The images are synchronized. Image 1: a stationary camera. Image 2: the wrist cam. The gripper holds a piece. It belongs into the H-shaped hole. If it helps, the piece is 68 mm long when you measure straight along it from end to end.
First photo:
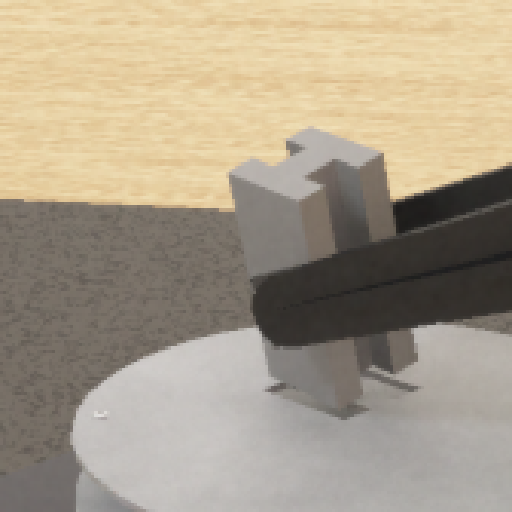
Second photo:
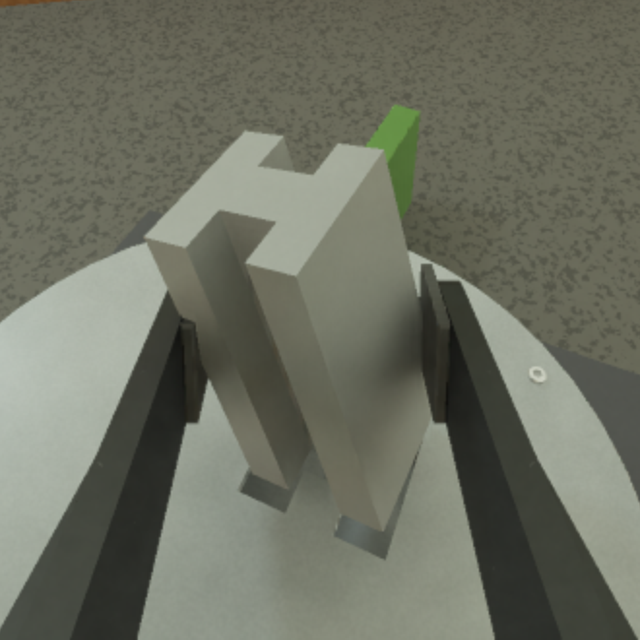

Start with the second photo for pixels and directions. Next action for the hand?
Swing the piece's upper end 14° to the right and 4° nearer to the camera, pivoting on its tip. Roll it 6° anticlockwise, as seen from its upper end. Move the piece 2 mm to the left. Then slide it straight in.
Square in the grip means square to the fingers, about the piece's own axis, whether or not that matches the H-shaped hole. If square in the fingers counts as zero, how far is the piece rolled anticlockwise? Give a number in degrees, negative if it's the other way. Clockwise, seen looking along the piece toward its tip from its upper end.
-30
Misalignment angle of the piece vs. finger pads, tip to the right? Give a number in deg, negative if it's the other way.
+13
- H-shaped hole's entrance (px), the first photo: (342, 389)
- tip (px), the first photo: (343, 368)
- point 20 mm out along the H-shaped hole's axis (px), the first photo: (342, 325)
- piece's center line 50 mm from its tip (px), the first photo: (315, 220)
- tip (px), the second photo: (348, 433)
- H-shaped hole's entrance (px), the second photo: (338, 450)
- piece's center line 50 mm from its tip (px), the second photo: (292, 268)
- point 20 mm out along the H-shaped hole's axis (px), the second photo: (340, 398)
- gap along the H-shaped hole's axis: 6 mm
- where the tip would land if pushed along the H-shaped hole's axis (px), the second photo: (347, 448)
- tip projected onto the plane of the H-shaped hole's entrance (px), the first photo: (343, 386)
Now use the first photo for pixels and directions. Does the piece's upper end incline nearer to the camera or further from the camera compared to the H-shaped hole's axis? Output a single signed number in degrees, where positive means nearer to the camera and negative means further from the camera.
+11
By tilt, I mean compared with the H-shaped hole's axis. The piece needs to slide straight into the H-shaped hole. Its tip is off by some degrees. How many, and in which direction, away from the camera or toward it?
11 degrees, away from the camera.
